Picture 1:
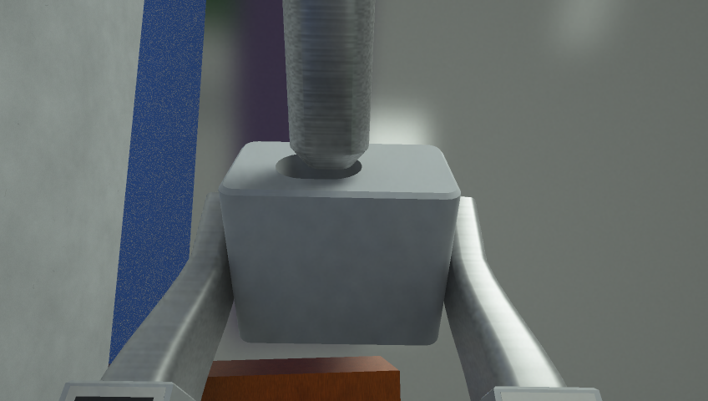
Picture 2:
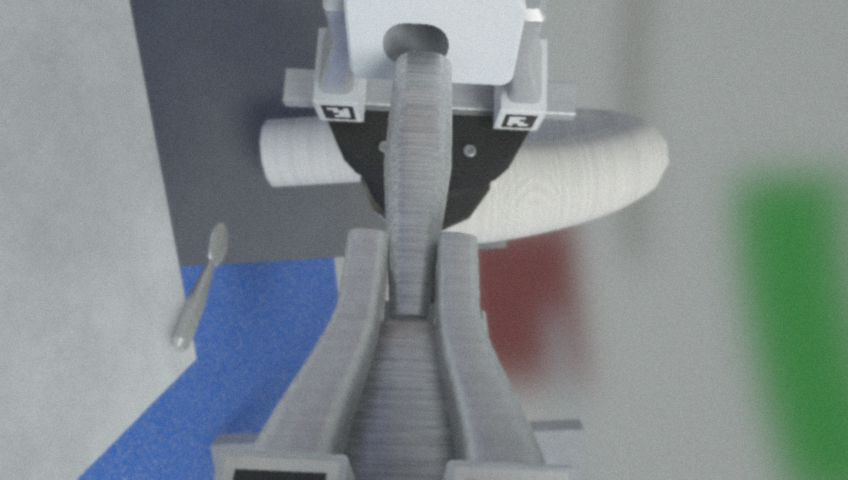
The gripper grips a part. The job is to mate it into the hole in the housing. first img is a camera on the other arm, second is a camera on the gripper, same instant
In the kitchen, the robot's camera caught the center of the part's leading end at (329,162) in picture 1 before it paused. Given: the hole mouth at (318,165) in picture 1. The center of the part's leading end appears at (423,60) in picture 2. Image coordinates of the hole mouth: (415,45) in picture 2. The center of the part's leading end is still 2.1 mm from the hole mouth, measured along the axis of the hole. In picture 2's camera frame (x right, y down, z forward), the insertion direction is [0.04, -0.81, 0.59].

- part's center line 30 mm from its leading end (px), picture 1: (328,3)
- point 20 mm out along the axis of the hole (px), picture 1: (317,70)
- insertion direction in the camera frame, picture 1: [-0.02, 0.88, 0.48]
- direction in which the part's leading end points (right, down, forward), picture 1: [-0.02, 0.88, 0.48]
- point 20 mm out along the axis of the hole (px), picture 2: (412,91)
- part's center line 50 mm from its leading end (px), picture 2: (415,195)
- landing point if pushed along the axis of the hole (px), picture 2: (424,55)
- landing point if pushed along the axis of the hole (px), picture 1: (329,172)
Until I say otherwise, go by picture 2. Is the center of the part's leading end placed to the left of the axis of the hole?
no
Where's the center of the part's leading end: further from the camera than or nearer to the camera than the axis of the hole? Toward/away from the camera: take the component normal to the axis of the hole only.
further
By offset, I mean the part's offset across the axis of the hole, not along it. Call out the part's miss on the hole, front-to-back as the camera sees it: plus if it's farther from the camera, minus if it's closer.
+3.1 mm
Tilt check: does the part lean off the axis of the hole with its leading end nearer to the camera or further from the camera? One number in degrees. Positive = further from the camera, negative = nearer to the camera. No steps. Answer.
0
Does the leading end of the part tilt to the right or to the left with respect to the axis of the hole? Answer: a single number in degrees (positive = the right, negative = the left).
0
